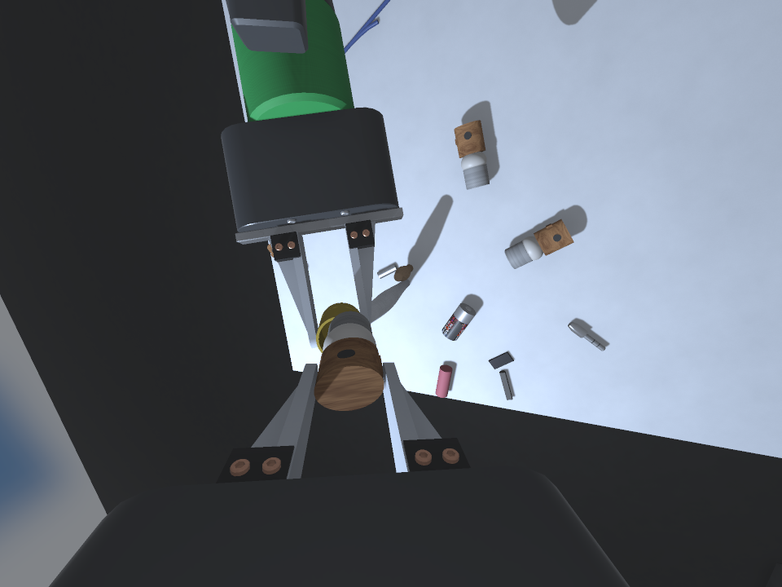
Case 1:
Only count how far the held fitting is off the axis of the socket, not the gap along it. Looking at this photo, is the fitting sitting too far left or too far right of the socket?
It's sitting too far right.
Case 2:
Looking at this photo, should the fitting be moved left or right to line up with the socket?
It should be moved left.
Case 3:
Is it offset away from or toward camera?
Toward
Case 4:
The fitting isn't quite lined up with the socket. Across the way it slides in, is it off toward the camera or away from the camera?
toward
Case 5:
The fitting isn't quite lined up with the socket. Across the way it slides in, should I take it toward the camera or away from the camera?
away
